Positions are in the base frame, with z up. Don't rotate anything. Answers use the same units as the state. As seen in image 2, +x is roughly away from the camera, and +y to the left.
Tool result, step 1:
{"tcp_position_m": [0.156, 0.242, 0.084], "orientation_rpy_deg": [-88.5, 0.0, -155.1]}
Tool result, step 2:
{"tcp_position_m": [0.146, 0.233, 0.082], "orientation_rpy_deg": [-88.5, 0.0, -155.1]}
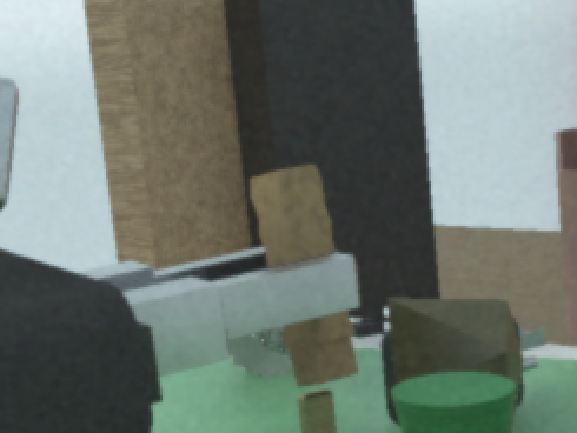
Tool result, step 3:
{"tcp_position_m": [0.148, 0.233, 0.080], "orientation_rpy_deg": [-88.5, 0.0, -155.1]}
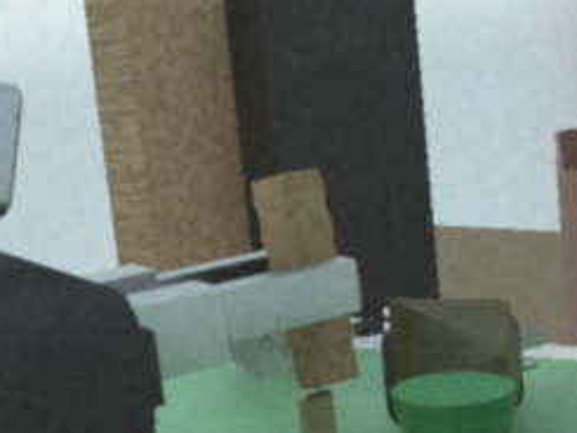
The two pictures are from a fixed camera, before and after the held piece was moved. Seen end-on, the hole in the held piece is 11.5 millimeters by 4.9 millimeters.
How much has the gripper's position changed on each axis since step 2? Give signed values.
[0.002, 0.000, -0.002]
